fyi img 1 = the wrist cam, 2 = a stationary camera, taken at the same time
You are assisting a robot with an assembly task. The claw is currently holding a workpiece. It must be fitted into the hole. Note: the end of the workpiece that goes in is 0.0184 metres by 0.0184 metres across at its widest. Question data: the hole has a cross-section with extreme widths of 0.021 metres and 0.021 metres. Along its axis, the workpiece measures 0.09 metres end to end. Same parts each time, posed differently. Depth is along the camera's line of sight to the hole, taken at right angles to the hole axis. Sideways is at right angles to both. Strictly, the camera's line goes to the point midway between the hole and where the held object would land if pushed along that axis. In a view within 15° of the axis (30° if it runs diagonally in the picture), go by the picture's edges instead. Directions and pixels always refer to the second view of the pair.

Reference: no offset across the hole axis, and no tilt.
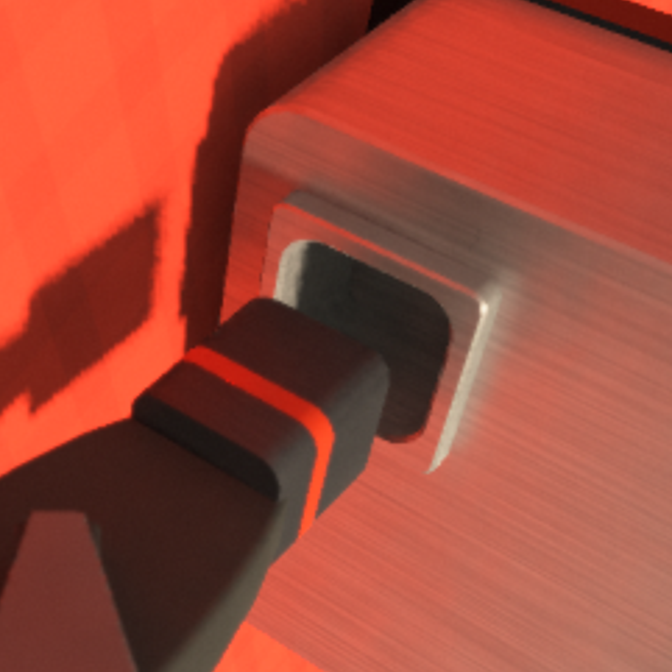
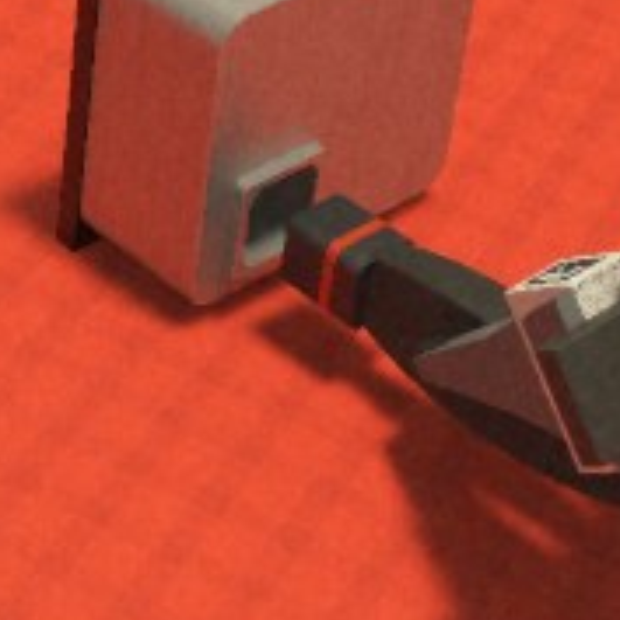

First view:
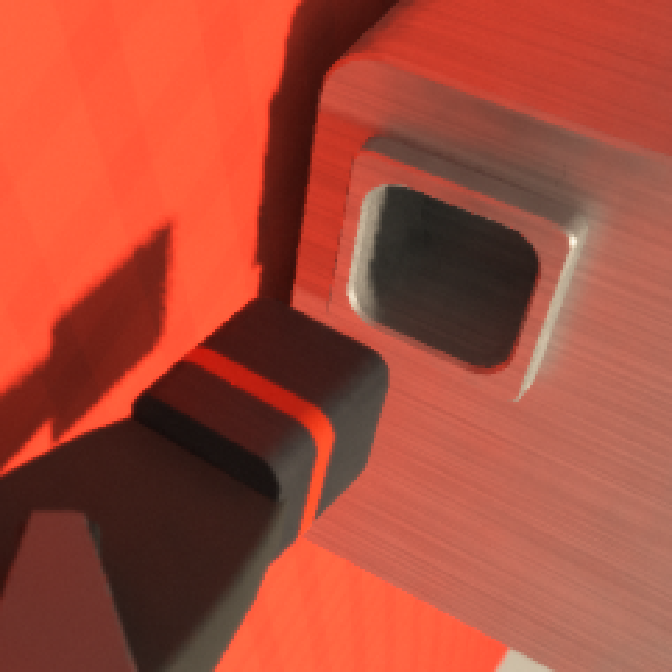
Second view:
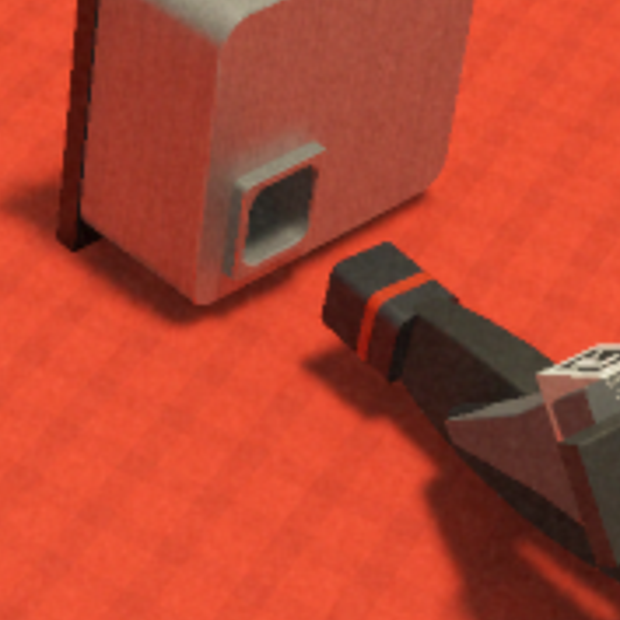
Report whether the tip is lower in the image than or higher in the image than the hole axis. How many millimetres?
lower, 3 mm
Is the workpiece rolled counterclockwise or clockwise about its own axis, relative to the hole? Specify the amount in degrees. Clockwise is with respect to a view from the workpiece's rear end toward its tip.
0 deg
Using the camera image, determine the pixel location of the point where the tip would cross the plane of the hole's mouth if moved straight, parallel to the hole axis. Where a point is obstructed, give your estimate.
(279, 229)
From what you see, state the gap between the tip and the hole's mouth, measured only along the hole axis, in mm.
22 mm

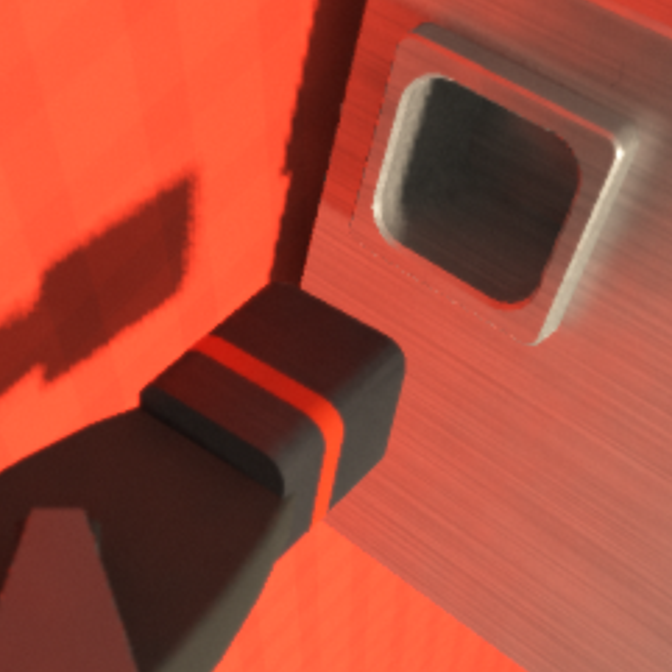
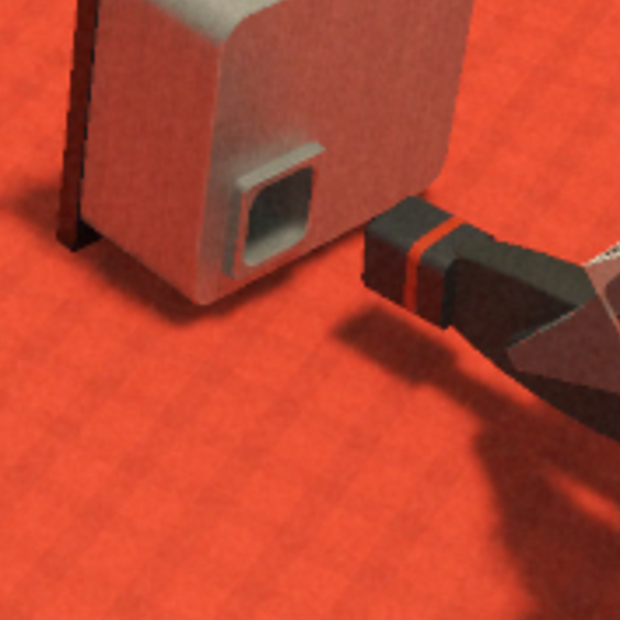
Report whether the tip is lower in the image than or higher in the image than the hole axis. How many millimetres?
higher, 9 mm
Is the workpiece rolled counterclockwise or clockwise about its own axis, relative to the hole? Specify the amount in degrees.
counterclockwise, 2 deg
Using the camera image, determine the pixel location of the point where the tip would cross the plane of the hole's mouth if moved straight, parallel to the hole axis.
(320, 195)
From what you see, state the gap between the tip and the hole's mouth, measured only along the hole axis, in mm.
20 mm
